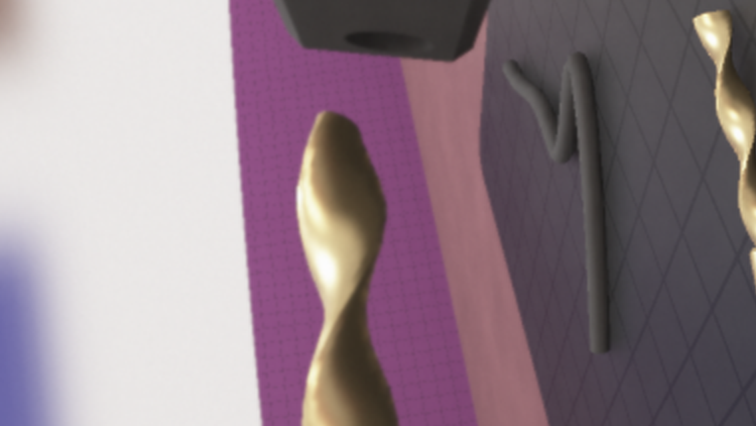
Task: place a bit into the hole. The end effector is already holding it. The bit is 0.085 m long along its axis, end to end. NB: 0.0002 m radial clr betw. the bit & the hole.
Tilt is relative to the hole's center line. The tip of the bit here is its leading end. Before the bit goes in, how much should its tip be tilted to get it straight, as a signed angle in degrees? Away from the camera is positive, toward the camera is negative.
-20°
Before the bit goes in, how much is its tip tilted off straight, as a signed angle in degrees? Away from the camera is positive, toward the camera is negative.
+20°
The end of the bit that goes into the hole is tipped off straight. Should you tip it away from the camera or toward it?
toward
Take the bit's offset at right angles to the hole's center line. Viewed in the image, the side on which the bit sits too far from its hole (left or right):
Left
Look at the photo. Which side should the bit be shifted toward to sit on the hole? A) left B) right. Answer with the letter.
B
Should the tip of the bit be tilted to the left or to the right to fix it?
The tip should be tilted to the right.
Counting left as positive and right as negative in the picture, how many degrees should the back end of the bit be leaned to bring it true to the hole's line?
8°
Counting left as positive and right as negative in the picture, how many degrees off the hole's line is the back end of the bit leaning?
-8°
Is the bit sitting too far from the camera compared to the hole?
Yes
